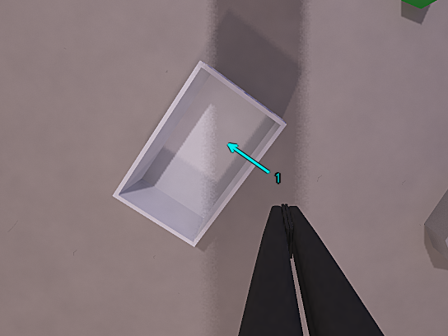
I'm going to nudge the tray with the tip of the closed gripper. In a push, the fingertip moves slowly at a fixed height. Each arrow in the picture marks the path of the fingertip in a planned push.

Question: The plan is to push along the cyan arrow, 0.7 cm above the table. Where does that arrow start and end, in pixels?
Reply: From [268, 172] to [229, 144]

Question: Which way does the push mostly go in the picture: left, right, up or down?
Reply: left

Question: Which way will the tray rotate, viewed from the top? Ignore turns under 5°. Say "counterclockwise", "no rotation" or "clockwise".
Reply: counterclockwise
